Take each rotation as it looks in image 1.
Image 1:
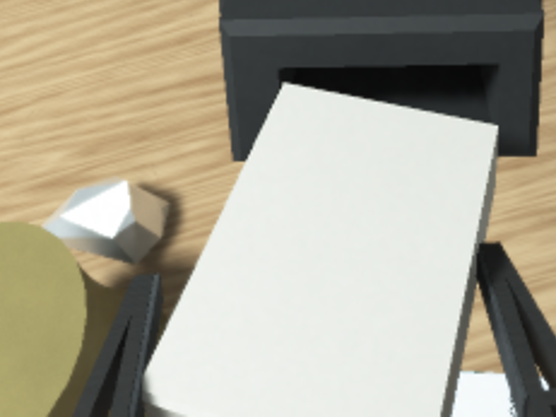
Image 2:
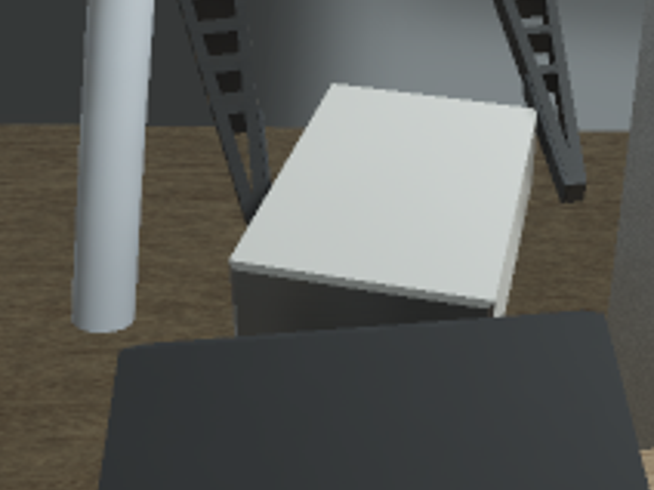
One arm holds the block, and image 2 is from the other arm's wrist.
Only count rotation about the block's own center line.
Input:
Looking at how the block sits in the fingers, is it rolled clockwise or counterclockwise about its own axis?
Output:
Counterclockwise

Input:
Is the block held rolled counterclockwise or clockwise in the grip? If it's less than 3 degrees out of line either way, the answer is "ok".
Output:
Counterclockwise
